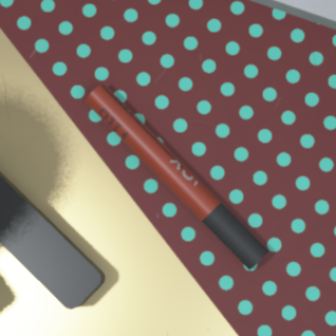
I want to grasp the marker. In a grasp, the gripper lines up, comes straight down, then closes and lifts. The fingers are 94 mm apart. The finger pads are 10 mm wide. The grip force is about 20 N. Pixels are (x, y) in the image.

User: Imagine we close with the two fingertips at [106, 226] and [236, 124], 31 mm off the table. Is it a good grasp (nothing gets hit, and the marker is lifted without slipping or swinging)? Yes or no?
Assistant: No
